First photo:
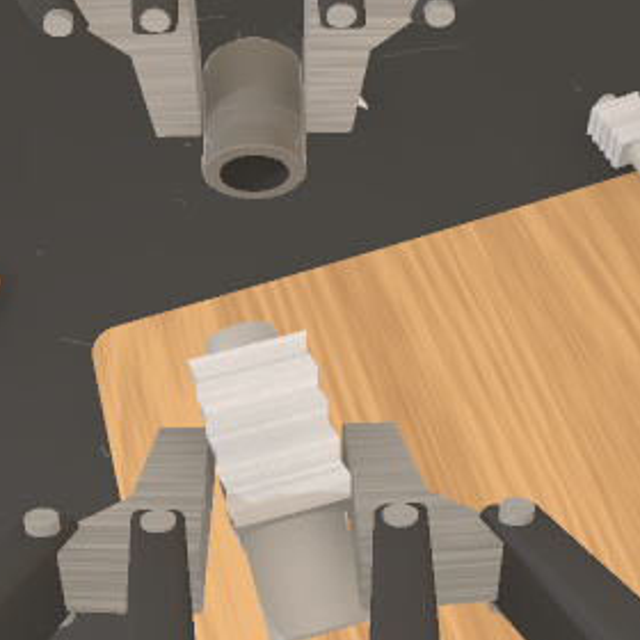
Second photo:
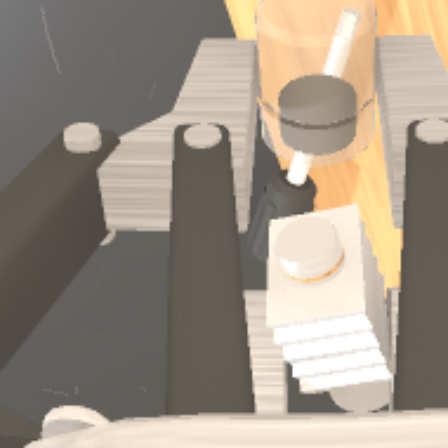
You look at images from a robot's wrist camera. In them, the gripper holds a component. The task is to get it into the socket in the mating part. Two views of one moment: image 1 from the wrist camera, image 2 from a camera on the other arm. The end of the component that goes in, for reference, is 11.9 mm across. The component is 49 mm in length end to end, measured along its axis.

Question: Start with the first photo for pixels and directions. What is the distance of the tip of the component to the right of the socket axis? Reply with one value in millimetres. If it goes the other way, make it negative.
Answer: -3
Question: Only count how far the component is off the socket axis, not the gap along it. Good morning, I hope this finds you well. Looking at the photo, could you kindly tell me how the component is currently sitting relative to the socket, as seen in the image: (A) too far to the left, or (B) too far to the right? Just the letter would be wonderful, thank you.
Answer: A
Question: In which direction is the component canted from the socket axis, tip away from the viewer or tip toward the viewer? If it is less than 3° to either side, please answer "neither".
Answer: neither
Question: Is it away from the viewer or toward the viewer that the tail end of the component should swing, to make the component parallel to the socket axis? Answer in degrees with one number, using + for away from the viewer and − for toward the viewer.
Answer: 0.4
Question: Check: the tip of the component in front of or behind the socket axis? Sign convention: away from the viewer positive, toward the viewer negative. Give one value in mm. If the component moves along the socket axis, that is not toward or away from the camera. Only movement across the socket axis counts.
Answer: 3
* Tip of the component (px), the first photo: (239, 336)
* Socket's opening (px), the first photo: (254, 174)
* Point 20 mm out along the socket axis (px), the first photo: (255, 279)
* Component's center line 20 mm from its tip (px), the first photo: (272, 453)
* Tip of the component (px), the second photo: (304, 239)
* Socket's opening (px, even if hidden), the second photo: (318, 130)
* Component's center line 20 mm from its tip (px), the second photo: (332, 304)
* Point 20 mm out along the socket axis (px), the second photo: (320, 216)
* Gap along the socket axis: 29 mm
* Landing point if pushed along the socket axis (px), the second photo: (300, 119)
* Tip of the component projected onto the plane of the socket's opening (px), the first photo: (238, 182)
